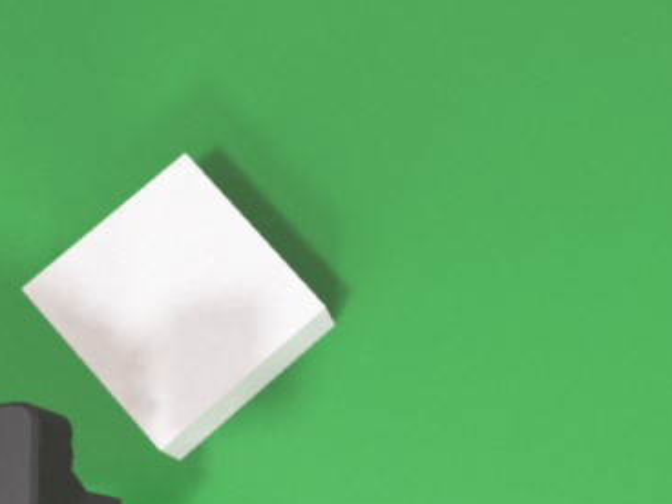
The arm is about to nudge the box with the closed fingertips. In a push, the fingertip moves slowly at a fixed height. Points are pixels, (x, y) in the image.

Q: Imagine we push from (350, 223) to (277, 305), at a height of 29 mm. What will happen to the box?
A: It slides, and turns clockwise by about 20° (seen from above).
